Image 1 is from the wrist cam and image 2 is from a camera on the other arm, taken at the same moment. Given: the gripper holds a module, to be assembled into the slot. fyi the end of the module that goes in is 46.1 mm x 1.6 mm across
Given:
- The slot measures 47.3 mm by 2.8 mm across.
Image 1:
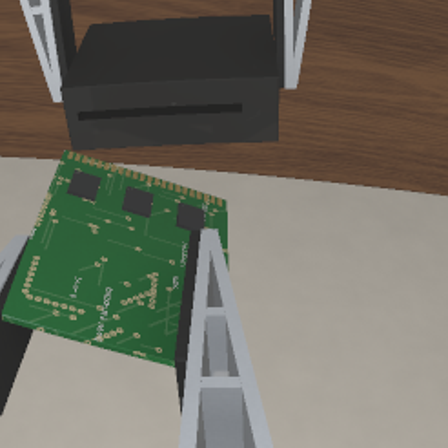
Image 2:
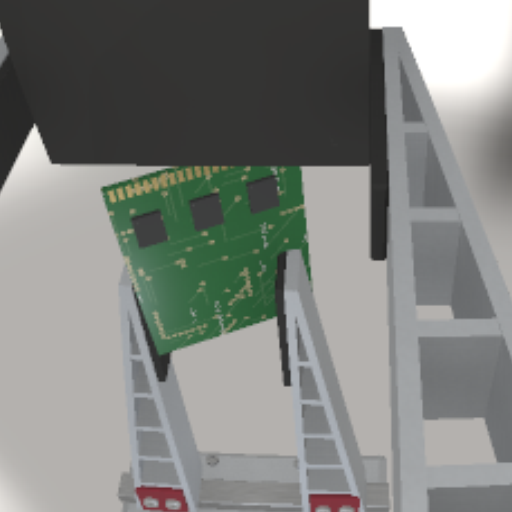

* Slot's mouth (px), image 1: (158, 111)
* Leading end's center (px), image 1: (146, 176)
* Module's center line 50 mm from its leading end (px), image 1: (124, 300)
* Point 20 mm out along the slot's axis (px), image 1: (152, 149)
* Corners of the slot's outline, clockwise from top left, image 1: (77, 112), (242, 103), (242, 112), (78, 120)
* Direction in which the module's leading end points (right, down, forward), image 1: [-0.03, -0.64, 0.77]
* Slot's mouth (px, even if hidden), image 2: (194, 131)
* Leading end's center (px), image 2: (200, 160)
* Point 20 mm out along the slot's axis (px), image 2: (208, 196)
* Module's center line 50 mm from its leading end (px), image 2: (229, 297)
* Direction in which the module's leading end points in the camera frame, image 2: [-0.01, -0.79, -0.62]
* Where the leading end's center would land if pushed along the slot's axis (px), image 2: (187, 98)
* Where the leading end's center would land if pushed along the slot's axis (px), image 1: (152, 139)
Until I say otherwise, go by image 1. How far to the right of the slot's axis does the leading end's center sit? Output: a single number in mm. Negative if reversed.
-0.4
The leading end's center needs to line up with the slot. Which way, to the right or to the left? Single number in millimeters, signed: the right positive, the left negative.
+0.4
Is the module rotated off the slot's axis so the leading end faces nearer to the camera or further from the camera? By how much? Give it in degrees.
Further, 5°
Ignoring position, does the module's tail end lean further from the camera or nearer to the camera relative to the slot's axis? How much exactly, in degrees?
Nearer, 5°
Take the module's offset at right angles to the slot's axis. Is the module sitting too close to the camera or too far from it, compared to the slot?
Too far
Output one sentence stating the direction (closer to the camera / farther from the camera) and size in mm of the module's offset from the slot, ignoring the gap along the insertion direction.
The module is 9.8 mm farther from the camera.
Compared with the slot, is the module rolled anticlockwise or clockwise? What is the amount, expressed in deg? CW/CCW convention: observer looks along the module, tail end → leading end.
Clockwise, 24°
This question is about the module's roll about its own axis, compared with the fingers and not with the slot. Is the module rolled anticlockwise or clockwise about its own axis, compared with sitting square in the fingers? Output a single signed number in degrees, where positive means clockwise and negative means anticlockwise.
+24
